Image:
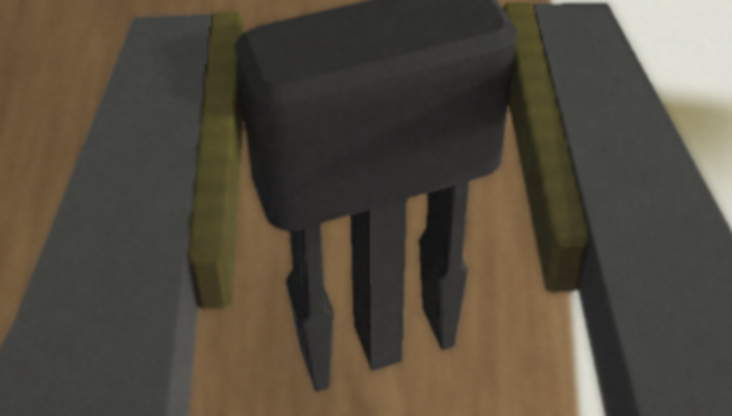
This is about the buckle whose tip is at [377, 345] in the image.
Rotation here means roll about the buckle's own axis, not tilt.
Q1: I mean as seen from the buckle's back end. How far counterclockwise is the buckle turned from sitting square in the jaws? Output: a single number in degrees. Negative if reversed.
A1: 17
